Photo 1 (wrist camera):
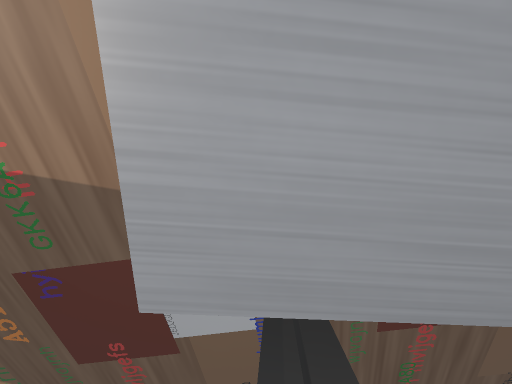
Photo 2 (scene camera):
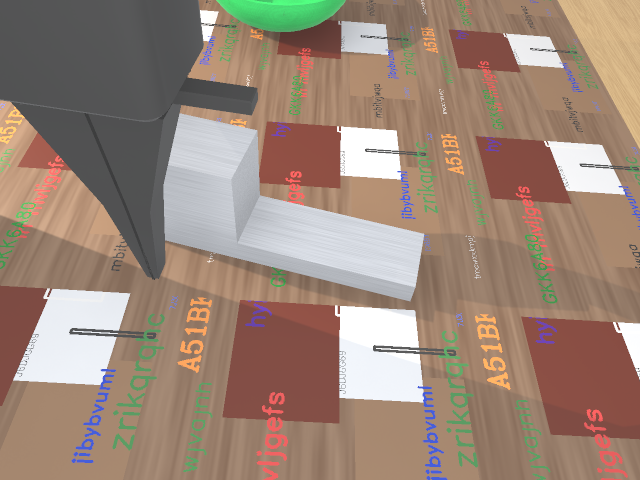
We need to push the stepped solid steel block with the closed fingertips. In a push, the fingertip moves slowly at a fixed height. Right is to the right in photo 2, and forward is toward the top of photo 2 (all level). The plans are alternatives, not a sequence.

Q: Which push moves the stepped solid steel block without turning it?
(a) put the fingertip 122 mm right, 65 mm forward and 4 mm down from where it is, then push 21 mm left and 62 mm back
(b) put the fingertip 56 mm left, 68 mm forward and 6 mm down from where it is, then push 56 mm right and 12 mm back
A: (b)
